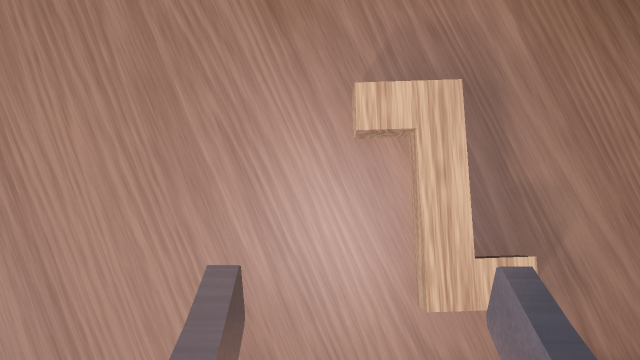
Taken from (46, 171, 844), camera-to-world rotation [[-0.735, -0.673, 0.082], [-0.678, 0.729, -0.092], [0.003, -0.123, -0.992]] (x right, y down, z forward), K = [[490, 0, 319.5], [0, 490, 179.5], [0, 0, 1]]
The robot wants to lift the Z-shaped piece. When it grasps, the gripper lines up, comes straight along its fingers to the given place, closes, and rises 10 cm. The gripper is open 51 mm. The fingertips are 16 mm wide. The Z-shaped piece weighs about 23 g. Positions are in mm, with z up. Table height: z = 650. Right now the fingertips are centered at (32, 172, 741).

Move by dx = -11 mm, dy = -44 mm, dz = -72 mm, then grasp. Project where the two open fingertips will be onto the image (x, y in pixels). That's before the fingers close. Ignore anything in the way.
(382, 199) and (524, 200)

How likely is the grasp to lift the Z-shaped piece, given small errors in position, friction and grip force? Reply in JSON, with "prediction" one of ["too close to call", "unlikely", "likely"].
{"prediction": "too close to call"}

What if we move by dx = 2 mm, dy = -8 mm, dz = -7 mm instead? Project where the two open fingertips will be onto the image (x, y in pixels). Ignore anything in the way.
(267, 254) and (498, 255)

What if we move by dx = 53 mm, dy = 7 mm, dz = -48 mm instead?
(127, 172) and (291, 173)

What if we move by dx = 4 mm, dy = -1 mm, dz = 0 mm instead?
(230, 274) and (477, 275)

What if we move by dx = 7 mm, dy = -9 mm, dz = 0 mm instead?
(248, 235) and (492, 236)
